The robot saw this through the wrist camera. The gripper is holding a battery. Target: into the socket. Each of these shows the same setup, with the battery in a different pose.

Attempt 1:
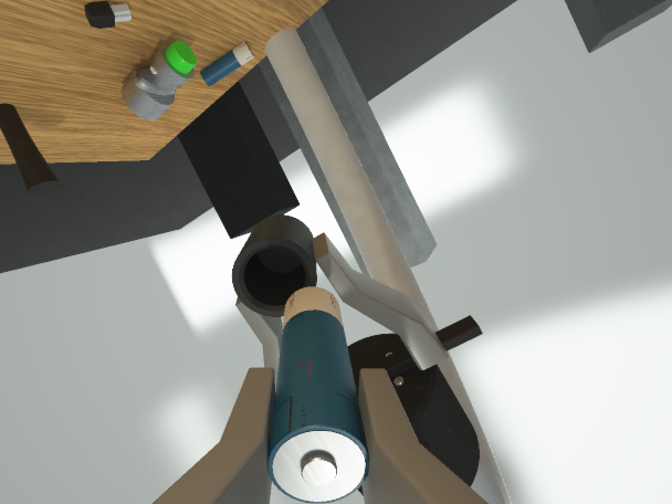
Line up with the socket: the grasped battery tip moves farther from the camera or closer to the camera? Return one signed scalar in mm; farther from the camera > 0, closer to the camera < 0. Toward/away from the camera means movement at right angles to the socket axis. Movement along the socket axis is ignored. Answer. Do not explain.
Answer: -10.3
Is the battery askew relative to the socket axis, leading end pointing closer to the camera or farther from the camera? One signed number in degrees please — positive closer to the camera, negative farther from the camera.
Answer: 0
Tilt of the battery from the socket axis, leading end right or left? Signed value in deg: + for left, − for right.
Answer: 1
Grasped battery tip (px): x=312, y=311
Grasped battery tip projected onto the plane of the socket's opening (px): x=312, y=307
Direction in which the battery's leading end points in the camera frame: [-0.02, -0.33, 0.94]

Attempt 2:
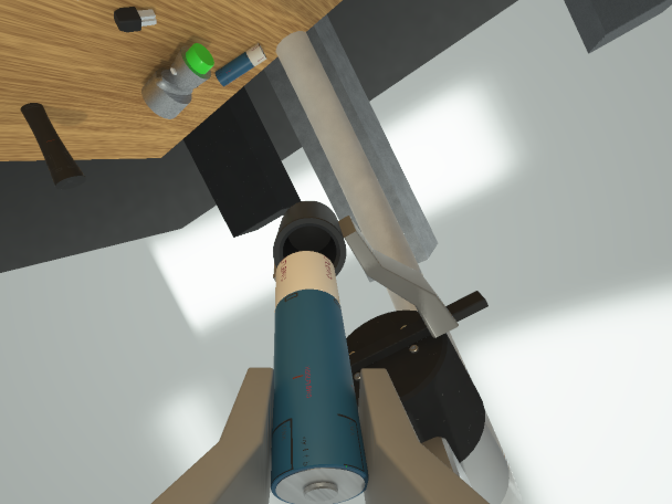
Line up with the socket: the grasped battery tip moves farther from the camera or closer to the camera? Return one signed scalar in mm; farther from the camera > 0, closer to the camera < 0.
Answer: 2.3
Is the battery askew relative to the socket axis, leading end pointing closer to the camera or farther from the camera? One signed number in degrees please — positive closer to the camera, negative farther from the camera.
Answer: 19
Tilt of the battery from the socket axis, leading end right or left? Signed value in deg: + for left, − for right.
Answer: 3
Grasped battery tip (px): x=305, y=273
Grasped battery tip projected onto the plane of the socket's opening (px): x=306, y=248
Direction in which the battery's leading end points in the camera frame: [-0.06, -0.62, 0.78]

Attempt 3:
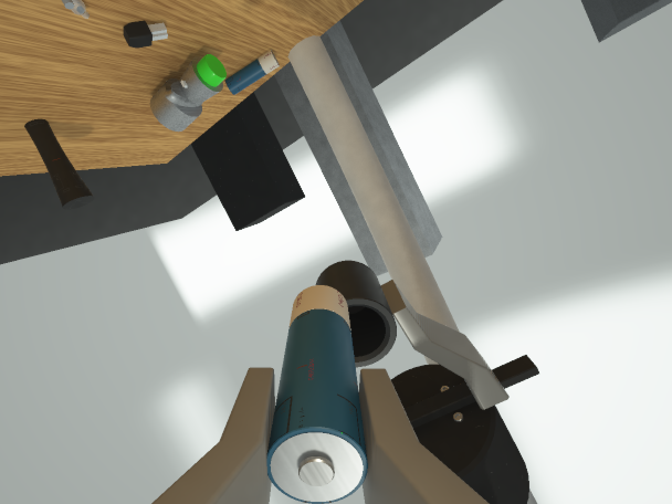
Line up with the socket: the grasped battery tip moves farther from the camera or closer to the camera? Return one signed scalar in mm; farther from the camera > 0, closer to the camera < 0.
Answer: 14.7
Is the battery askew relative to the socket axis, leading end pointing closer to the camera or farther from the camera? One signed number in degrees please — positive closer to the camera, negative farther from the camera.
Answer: -1
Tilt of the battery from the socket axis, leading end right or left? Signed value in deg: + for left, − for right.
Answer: -2
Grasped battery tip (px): x=320, y=310
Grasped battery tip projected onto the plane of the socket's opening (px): x=320, y=305
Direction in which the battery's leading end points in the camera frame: [0.03, -0.34, 0.94]

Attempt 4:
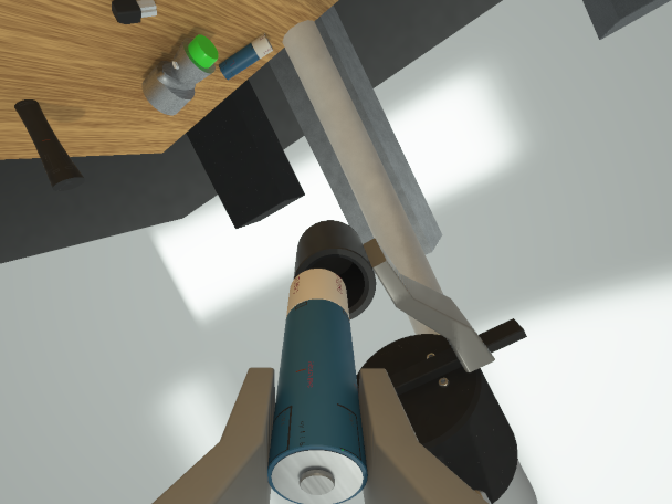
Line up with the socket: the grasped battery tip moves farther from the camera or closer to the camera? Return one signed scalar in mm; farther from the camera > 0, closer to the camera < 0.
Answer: 1.4
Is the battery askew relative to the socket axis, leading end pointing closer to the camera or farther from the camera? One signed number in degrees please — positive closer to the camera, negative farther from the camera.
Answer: 8
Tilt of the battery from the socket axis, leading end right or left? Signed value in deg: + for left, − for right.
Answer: -2
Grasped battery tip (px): x=317, y=292
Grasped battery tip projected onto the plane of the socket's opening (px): x=317, y=285
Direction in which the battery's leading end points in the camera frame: [0.02, -0.48, 0.88]

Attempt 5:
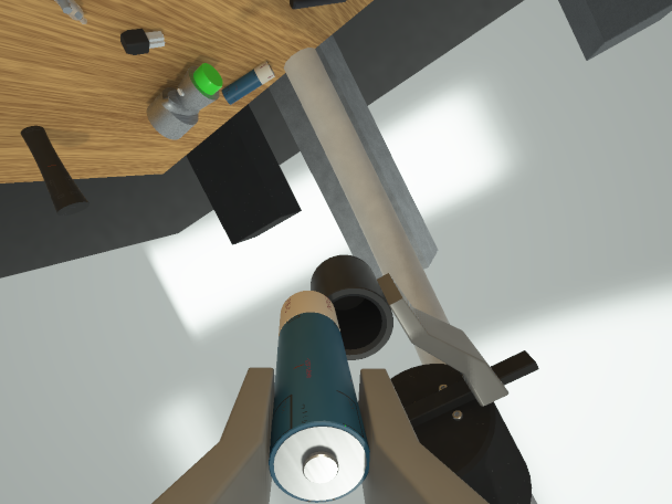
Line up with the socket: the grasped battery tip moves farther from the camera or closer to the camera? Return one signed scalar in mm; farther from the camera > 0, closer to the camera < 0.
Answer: 7.7
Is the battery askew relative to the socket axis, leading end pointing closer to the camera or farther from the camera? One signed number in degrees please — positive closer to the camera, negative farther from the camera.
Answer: -1
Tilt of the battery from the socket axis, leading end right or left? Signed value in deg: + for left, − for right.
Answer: 2
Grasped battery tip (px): x=307, y=315
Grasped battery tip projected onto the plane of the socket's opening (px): x=307, y=313
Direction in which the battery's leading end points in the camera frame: [-0.04, -0.30, 0.95]
